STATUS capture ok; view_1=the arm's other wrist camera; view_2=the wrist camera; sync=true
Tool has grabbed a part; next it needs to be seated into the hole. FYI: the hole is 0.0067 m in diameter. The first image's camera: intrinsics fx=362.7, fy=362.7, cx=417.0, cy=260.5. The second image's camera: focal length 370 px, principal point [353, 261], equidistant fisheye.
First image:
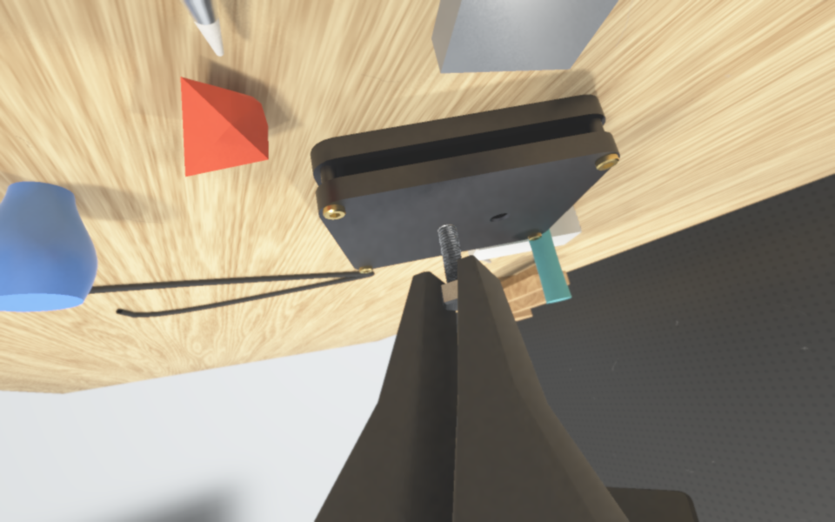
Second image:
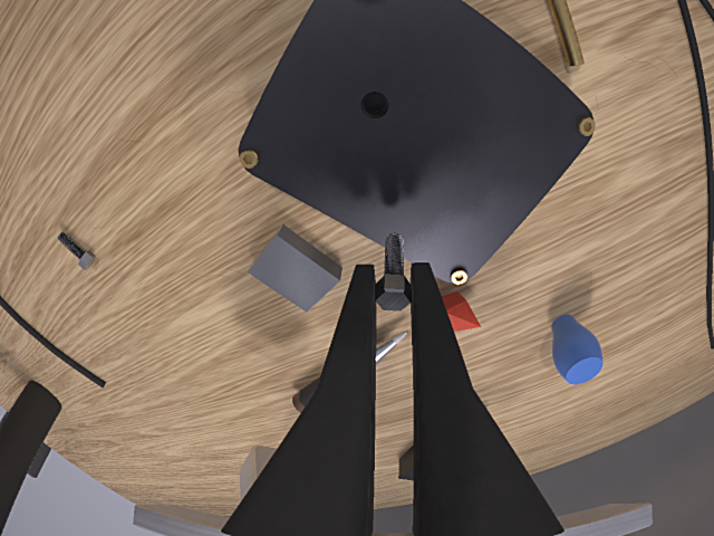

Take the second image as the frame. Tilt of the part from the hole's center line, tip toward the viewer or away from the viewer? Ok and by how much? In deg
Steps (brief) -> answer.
If it were straight, the part would be seen about 30° from end-on
It's seen about 42° from end-on
Its rear end leans 42 - 30 = 12° away from the viewer, so its tip points toward the viewer
Answer: 12 deg toward
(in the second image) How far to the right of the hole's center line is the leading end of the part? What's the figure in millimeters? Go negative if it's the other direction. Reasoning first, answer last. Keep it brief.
Tip at [394, 239], hole at [374, 105]
Gap along the axis ≈ 11.2 mm
Pushed straight in, it lands at [393, 223]
Its miss has a component of 17.2 px to the right
Scale that way ≈ 3.1 px/mm
Offset = 17.2 / 3.1 = 5.5 mm
Answer: 5.5
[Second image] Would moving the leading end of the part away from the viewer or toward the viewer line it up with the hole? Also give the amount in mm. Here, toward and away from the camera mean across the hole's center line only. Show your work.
The second image: tip at [394, 239], hole at [374, 105]
The first image: tip at [447, 228], hole at [499, 217]
Let g be the gap along the axis, d the offset away from the second image's camera, and s the offset to the right in the second image
s ≈ 5.5 mm
In the second image it looks 41.0 mm out along the axis: 0.17 g + 0.98 d - 0.14 s = 41.0
In the first image it looks -1.3 mm out along the axis: 0.95 g - 0.3 d + 0.09 s = -1.3
Solving: g = 11.0 mm, d = 40.7 mm
Answer: 40.7 mm toward
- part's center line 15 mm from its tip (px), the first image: [454, 272]
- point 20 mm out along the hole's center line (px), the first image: [512, 264]
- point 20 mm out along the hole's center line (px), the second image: [373, 118]
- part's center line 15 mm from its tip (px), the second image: [393, 273]
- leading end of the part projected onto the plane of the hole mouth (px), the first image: [439, 196]
